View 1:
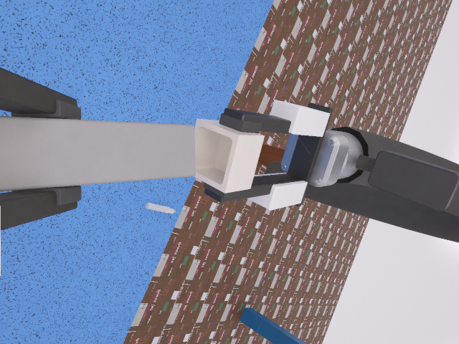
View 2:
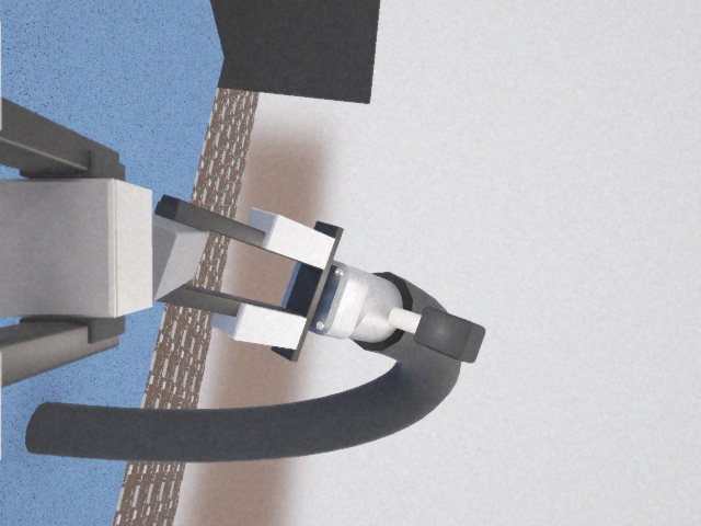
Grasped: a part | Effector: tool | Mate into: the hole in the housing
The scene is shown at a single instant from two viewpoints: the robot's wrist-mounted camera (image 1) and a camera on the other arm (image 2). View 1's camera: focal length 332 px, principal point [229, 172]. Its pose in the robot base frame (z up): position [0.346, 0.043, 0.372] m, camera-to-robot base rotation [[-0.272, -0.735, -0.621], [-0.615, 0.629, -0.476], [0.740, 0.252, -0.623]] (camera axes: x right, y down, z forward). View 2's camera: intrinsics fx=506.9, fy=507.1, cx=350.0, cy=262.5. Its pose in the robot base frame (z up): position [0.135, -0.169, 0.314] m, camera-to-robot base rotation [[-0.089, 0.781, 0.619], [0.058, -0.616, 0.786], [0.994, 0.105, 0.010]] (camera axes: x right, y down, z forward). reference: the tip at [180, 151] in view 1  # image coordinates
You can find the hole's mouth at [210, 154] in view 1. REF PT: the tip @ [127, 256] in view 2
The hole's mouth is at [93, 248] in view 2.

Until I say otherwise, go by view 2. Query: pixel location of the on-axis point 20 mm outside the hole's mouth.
[123, 248]
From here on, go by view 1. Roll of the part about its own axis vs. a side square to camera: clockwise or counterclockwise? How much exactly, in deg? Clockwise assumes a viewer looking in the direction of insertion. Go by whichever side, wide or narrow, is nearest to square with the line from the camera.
counterclockwise, 1°
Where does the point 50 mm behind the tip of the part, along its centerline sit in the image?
[84, 152]
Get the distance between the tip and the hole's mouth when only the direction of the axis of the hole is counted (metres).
0.024 m
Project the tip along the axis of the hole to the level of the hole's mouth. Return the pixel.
[211, 150]
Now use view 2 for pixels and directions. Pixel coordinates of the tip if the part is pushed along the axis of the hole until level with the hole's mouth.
[93, 257]
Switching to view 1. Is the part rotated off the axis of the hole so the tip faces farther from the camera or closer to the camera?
closer
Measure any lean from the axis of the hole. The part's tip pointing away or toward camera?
toward
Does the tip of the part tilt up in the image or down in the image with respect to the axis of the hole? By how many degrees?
0°
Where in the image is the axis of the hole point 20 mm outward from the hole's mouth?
[185, 155]
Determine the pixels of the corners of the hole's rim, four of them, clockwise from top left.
[199, 125], [233, 139], [222, 185], [190, 168]
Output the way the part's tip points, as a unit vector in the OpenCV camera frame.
[0.75, -0.06, 0.65]
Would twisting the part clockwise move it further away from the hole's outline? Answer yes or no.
No
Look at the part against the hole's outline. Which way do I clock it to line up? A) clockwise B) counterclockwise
A
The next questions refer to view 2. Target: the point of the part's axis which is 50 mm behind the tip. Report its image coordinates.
[160, 250]
